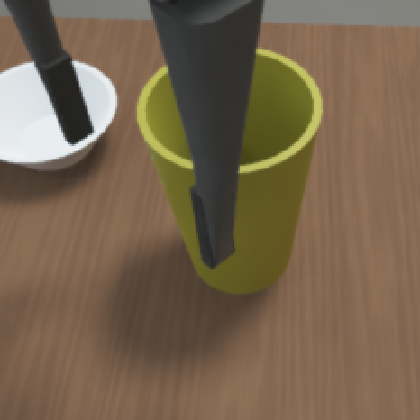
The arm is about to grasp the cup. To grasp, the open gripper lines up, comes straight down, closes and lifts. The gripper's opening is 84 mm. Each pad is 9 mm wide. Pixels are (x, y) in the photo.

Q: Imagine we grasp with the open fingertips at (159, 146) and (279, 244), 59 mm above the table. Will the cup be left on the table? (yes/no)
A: no
